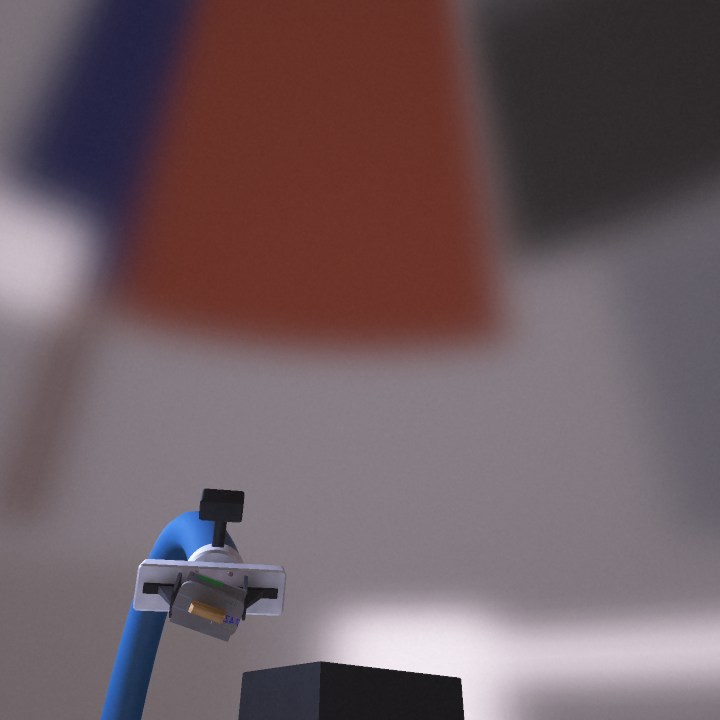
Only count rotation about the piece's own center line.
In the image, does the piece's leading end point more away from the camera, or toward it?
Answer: Toward
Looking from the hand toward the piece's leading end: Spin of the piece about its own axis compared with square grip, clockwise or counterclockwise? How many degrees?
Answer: 16° counterclockwise
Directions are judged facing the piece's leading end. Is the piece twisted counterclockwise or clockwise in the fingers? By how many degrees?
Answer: 16° clockwise
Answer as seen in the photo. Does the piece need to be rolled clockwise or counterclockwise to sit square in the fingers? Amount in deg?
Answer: 16° counterclockwise
